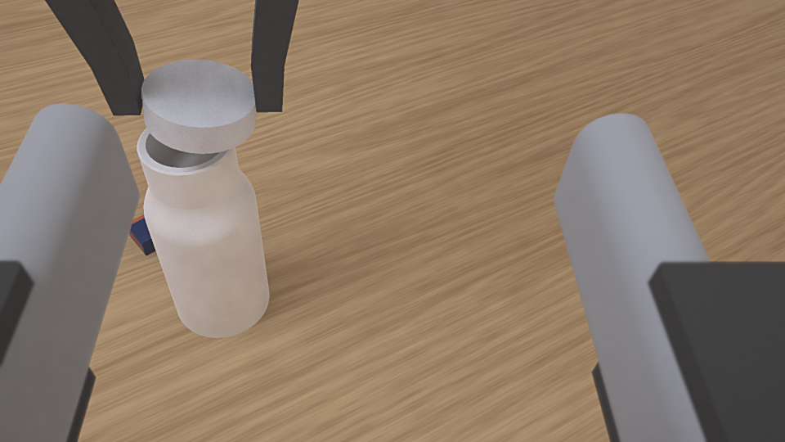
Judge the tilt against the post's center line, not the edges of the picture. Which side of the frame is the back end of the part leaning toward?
Right
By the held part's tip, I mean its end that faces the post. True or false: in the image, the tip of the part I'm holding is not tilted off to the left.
False
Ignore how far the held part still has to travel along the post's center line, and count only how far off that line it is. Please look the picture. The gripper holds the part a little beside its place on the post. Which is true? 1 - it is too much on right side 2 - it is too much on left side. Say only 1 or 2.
1
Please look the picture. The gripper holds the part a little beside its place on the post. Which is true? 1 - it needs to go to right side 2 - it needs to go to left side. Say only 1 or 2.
2
